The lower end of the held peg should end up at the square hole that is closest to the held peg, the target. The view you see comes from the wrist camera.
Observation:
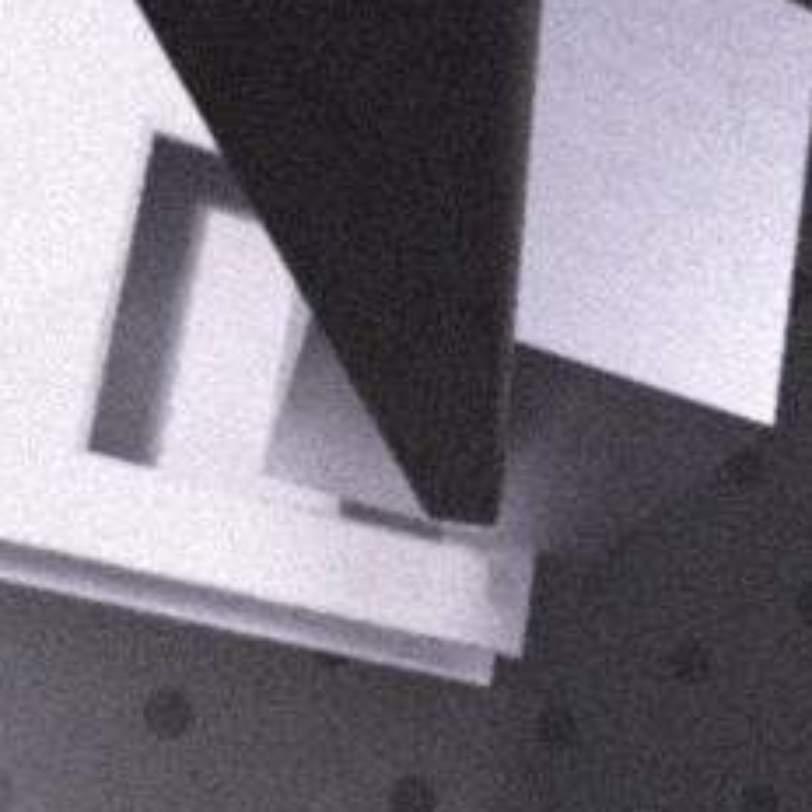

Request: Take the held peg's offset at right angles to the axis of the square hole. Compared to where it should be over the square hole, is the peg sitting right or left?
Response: right

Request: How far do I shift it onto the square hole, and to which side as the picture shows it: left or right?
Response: 16.1 mm to the left

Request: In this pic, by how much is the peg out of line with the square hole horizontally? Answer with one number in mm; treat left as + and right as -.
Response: -16.1 mm

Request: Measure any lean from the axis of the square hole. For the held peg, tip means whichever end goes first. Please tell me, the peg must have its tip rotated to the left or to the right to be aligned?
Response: To the right.

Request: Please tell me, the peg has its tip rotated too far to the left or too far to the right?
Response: Too far to the left.

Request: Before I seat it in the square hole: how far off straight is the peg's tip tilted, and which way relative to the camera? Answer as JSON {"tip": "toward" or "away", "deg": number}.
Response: {"tip": "away", "deg": 2.0}
